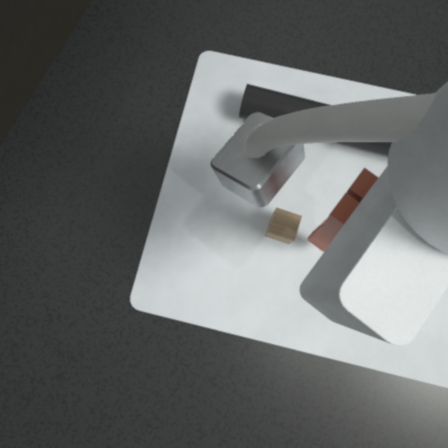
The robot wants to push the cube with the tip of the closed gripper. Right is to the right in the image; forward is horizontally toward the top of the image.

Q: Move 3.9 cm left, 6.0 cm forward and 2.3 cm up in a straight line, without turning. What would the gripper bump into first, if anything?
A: The cube
